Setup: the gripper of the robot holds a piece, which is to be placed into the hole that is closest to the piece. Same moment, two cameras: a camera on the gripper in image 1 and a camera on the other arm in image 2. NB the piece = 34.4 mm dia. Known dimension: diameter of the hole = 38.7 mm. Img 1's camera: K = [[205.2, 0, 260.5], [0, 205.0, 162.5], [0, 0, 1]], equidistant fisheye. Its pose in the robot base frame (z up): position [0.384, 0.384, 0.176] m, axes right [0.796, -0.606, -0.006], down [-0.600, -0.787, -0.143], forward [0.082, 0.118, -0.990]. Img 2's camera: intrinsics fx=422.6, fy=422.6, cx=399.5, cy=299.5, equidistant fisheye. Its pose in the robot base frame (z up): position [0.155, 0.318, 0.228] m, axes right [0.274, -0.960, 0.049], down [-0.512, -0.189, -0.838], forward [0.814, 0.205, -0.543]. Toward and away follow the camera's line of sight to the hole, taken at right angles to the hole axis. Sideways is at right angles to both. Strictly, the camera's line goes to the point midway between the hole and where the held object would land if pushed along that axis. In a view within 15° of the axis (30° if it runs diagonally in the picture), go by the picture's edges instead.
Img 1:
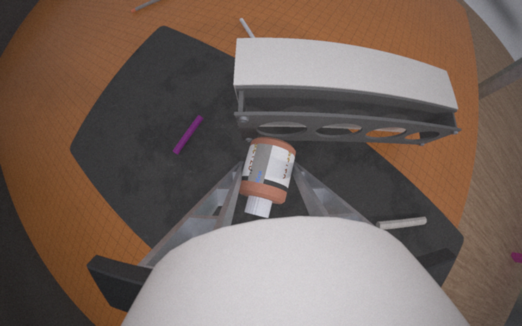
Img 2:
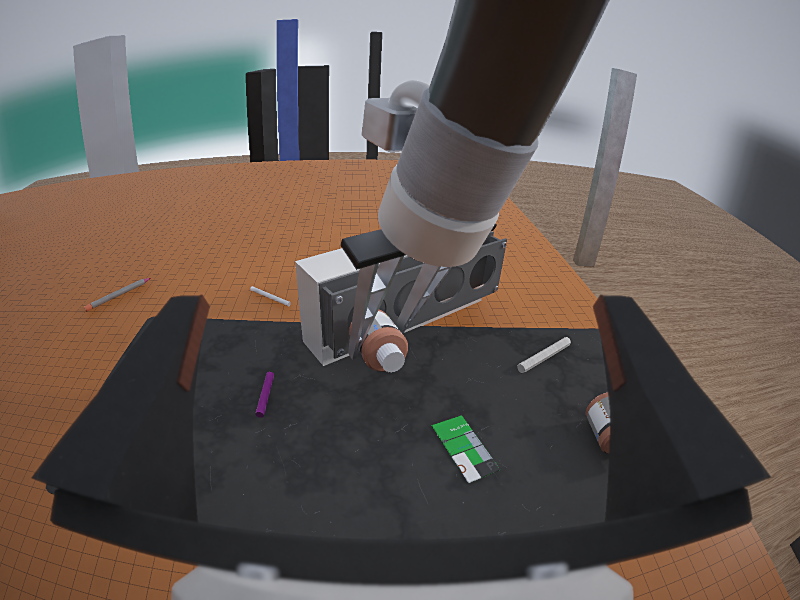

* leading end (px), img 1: (273, 145)
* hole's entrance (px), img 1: (281, 130)
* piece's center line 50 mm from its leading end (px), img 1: (257, 211)
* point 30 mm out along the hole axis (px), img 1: (282, 169)
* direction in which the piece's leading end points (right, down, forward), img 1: [0.25, -0.94, 0.25]
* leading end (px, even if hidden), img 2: (369, 326)
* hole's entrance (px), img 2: (367, 315)
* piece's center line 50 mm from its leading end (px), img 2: (392, 360)
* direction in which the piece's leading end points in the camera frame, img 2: [-0.38, -0.42, 0.82]
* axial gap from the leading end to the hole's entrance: 1.2 cm
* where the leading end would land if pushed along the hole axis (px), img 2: (361, 319)
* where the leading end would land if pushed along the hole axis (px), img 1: (273, 130)
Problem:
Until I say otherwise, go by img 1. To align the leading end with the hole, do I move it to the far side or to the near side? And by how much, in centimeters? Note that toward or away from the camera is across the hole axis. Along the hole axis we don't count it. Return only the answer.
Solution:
near side, 0.1 cm
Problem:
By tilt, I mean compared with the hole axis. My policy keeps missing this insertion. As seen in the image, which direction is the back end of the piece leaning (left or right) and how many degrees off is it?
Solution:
Left, 14 degrees
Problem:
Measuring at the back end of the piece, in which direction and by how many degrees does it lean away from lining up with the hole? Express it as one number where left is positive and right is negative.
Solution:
+14°
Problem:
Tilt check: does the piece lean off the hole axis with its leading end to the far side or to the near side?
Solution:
far side
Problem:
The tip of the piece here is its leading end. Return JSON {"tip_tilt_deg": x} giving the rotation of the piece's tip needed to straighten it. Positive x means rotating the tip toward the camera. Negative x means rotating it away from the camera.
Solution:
{"tip_tilt_deg": 8}
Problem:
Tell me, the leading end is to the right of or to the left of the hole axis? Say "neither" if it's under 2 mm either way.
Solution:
left
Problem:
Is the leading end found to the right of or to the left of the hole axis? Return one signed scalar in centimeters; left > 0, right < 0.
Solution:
0.6
